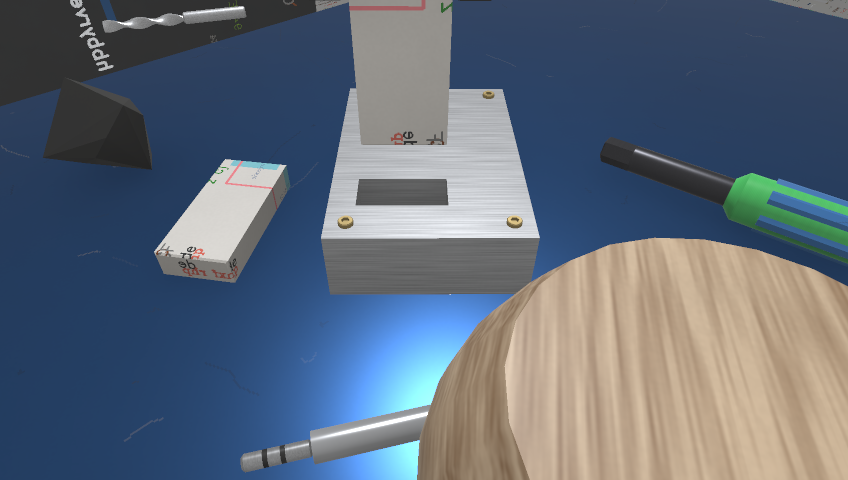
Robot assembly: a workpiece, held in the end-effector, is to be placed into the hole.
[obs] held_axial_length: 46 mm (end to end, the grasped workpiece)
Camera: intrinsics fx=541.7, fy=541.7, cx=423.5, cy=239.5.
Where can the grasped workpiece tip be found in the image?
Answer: [404, 136]

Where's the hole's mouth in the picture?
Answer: [402, 191]

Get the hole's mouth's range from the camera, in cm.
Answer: 14.7 cm

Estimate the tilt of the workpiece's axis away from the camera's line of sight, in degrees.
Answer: 58.4

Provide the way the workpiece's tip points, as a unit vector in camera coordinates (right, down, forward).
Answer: [-0.01, 0.74, 0.67]

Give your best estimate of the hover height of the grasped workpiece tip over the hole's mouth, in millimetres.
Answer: 16.5

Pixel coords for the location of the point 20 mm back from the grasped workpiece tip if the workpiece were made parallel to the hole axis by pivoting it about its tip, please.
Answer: [402, 59]

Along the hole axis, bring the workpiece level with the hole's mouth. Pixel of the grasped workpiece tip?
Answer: [405, 189]

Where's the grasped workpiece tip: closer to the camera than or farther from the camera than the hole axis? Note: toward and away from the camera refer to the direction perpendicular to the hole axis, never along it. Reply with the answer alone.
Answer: farther

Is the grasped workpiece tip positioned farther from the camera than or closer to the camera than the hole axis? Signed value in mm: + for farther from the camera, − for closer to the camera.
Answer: 1.0

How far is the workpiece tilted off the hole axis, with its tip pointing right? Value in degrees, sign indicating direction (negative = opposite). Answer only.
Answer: 0.0

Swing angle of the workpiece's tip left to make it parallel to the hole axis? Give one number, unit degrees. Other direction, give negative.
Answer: 0.0
